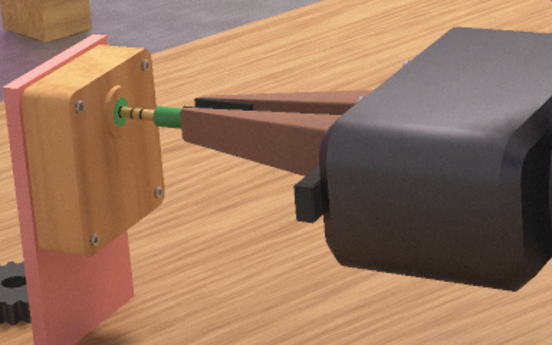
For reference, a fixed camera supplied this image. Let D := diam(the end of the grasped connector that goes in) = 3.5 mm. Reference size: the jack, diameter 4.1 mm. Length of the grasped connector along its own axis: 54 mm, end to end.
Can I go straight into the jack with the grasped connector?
Yes. It's lined up and straight, so push it straight in.
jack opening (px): [121, 112]
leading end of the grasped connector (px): [121, 112]
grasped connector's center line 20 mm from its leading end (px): [174, 117]
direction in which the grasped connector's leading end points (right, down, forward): [-0.81, -0.06, 0.59]
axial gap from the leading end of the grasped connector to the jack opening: 0.2 mm
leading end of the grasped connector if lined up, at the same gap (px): [121, 112]
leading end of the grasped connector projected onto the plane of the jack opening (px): [121, 112]
